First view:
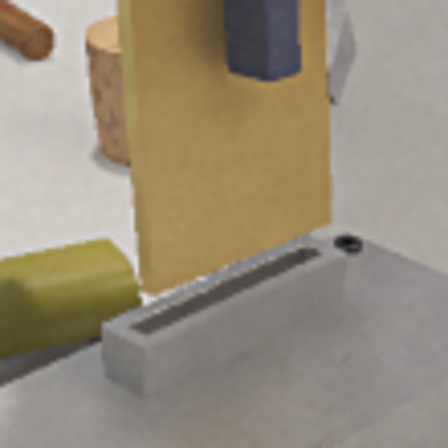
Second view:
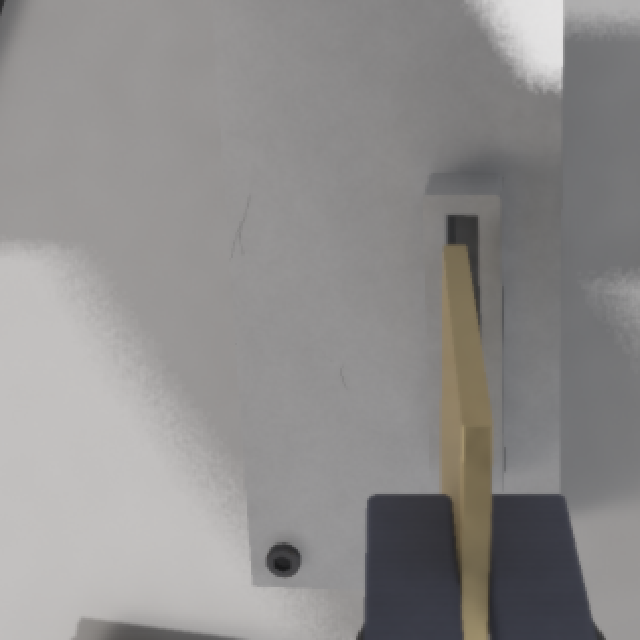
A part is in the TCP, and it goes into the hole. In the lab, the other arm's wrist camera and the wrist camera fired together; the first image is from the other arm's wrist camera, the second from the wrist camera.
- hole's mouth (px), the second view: (464, 357)
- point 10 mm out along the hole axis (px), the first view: (230, 233)
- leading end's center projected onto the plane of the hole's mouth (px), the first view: (240, 288)

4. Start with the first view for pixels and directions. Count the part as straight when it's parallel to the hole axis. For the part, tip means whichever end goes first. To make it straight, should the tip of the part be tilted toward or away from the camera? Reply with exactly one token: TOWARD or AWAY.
AWAY
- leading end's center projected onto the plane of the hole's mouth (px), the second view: (454, 364)
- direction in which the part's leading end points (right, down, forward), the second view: [0.00, -0.31, 0.95]
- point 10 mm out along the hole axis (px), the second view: (460, 390)
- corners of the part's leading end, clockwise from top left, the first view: (140, 292), (318, 220), (332, 224), (154, 297)
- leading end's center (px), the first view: (240, 256)
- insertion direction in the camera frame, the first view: [-0.04, 0.84, 0.55]
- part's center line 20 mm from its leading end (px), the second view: (460, 458)

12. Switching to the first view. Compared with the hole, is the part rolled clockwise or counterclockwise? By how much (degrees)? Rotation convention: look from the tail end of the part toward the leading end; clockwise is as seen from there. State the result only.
2 degrees clockwise

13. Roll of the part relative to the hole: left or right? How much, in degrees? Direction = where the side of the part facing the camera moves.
2 degrees left
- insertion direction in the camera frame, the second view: [0.11, -0.30, 0.95]
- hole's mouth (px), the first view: (229, 287)

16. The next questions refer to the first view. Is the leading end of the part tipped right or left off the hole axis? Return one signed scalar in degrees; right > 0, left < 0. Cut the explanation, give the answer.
4

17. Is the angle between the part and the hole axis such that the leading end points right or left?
right

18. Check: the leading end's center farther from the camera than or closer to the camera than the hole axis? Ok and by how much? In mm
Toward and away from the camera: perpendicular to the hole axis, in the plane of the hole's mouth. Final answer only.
0.2 mm closer
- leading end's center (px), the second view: (452, 383)
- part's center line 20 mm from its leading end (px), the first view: (234, 140)
